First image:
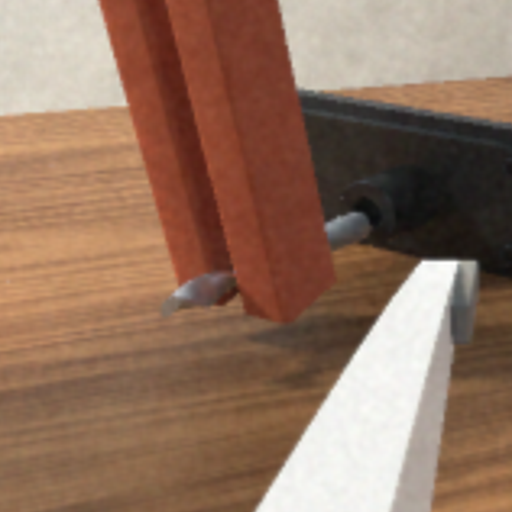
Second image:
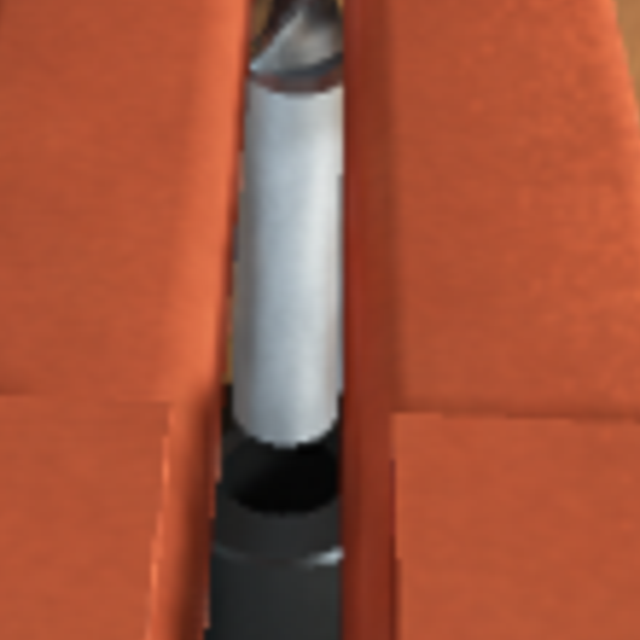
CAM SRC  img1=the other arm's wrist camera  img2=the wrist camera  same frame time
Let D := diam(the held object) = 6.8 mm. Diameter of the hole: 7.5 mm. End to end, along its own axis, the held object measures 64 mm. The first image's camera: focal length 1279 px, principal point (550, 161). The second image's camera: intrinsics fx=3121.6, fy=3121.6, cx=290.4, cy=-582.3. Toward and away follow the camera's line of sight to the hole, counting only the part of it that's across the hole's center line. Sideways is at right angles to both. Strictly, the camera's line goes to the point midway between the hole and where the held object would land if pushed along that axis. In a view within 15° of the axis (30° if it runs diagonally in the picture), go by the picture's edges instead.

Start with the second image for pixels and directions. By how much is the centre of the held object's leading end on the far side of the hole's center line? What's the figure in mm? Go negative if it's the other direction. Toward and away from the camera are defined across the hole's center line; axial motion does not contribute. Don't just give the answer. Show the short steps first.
The second image: leading end at (284, 413), hole at (281, 463)
The first image: leading end at (360, 224), hole at (366, 214)
Let g be the gap along the axis, d the offset away from the second image's camera, and s the offset to the right in the second image
s ≈ 0.0 mm
In the second image it looks 3.1 mm out along the axis: 0.72 g + 0.7 d = 3.1
In the first image it looks 1.7 mm across the axis (down is positive): 0.87 d - 0.49 s = 1.7
Solving: g = 2.4 mm, d = 2.0 mm
So: +2.0
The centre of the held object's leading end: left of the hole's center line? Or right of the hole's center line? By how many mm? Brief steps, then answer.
Leading end at (284, 413), hole at (281, 463)
Gap along the axis ≈ 2.4 mm
Pushed straight in, it lands at (283, 441)
Its miss has a component of 0.6 px right
Scale that way ≈ 15.6 px/mm
Offset = 0.6 / 15.6 = 0.0 mm
So: 0.0 mm
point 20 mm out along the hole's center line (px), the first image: (314, 236)
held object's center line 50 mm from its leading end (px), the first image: (217, 286)
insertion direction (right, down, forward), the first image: [0.47, -0.22, 0.85]
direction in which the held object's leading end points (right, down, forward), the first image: [0.47, -0.21, 0.86]
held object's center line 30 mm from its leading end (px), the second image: (298, 33)
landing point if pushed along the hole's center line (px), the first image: (366, 222)
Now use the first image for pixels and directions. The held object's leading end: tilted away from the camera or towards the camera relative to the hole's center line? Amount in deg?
0 deg
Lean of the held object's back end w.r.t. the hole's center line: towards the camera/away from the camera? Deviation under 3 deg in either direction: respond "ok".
ok
